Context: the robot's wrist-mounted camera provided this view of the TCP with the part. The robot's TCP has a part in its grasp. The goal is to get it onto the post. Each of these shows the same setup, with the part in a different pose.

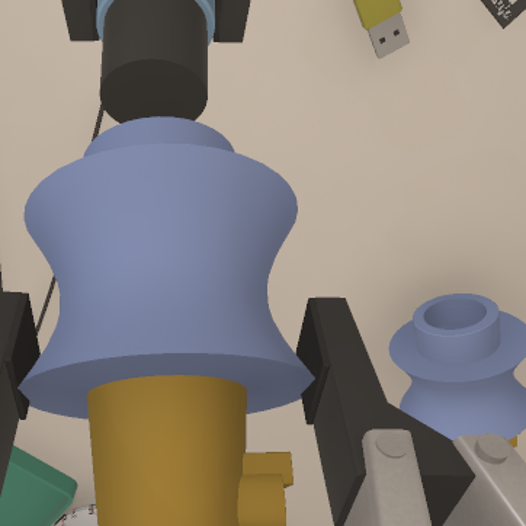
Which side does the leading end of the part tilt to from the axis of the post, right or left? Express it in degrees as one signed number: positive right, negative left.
-3

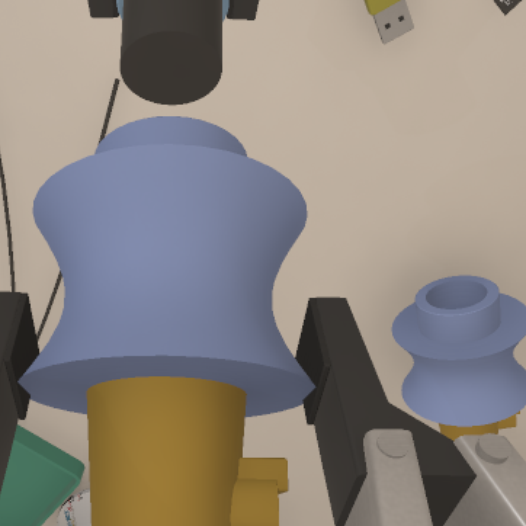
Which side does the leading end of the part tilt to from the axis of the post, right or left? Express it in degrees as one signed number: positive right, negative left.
0

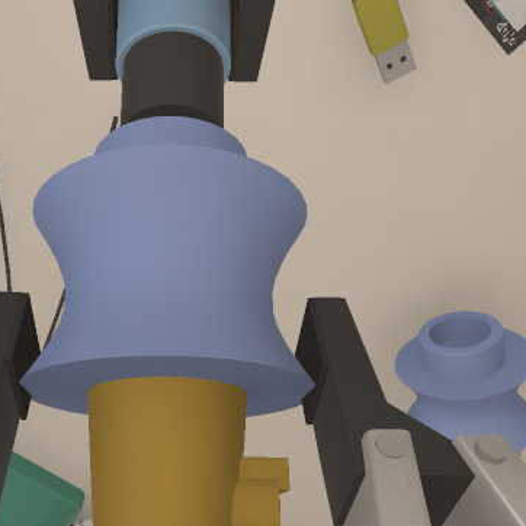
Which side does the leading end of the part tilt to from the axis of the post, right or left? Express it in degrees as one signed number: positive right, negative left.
0

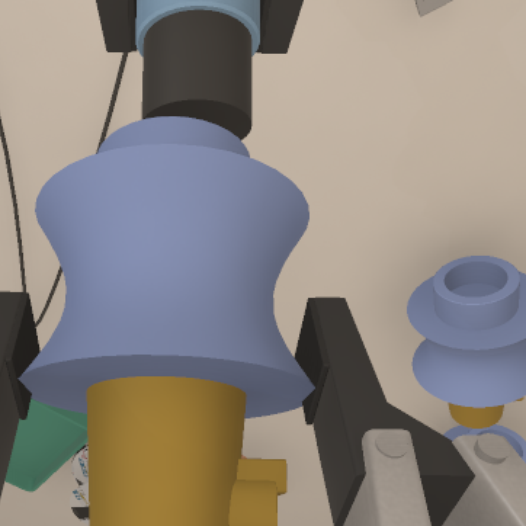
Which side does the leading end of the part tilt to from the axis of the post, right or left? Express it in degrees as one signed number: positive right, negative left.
0

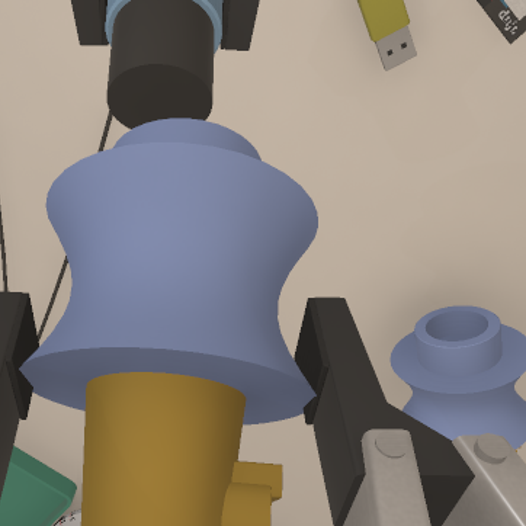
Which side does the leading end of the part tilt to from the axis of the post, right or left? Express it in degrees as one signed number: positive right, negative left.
2

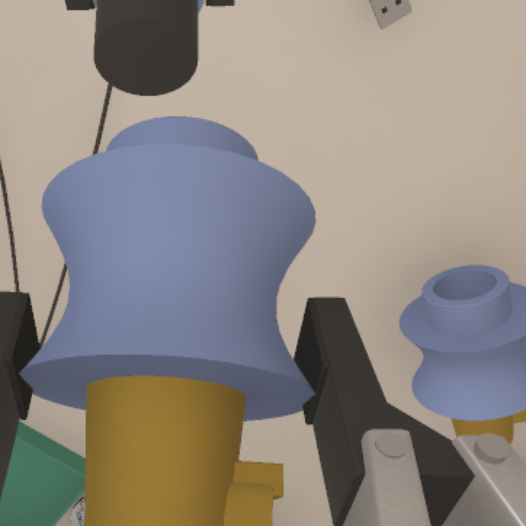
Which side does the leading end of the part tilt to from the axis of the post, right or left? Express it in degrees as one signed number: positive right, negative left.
3

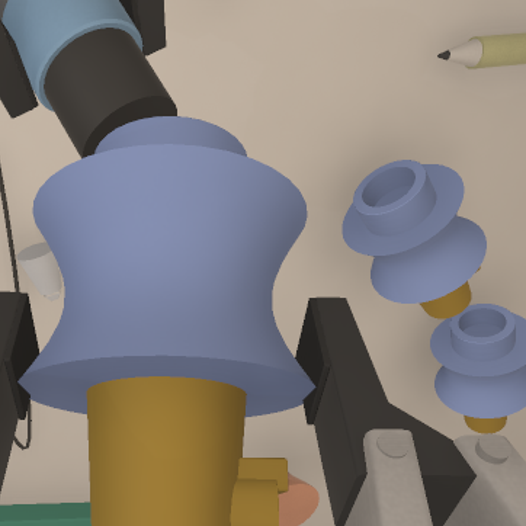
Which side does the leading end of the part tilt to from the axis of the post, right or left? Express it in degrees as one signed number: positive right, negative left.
28
